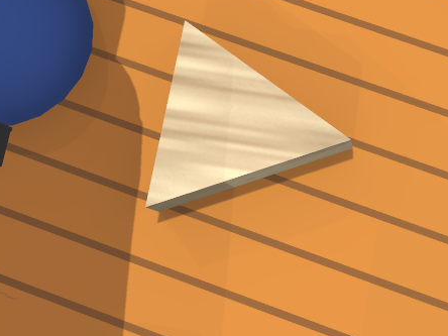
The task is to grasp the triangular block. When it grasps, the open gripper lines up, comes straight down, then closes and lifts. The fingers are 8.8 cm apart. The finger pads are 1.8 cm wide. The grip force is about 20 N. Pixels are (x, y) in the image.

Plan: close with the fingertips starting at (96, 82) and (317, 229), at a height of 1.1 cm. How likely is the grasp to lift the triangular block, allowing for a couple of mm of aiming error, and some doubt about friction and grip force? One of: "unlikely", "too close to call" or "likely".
too close to call
